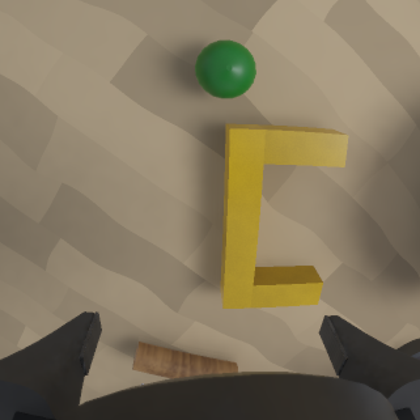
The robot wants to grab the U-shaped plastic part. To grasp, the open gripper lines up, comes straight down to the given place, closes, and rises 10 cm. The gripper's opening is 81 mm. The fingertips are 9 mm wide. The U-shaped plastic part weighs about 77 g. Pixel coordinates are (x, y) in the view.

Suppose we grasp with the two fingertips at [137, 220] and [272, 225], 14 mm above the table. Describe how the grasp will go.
It's held firmly, and lifts cleanly.
